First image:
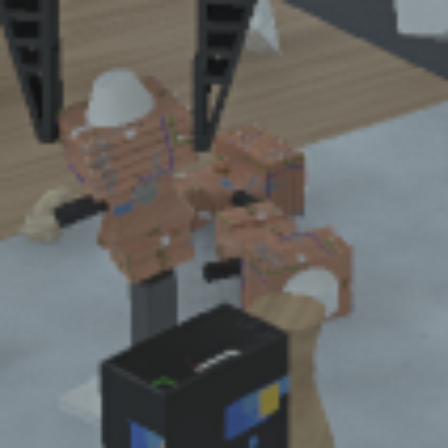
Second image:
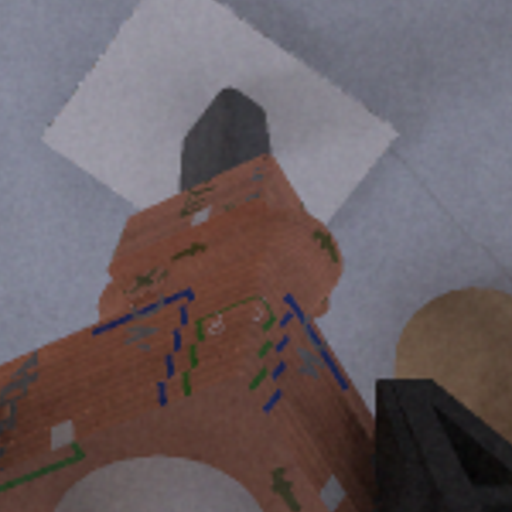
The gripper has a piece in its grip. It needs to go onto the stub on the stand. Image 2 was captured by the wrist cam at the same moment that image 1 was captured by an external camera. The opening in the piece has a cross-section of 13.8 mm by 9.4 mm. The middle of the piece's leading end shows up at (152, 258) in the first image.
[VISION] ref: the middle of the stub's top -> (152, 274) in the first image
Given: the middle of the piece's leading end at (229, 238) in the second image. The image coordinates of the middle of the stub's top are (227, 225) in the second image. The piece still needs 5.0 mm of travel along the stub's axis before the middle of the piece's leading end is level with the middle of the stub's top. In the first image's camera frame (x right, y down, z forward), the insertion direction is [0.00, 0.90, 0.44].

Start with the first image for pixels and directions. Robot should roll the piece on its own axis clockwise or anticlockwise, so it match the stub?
anticlockwise
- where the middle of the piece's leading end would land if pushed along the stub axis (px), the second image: (228, 223)
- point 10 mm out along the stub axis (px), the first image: (151, 242)
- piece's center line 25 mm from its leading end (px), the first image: (136, 183)
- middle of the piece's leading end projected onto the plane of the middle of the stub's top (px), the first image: (153, 274)
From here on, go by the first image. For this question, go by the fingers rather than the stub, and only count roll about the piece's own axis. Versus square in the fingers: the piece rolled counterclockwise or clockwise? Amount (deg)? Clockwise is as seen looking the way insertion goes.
31° counterclockwise
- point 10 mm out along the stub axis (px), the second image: (228, 256)
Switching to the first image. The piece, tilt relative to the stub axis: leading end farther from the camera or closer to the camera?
farther
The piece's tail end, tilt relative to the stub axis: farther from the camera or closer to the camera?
closer
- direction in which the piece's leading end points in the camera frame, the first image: [0.14, 0.82, 0.56]
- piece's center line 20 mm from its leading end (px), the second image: (205, 337)
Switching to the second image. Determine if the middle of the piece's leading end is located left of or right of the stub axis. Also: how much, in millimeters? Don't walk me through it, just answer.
0.2 mm right
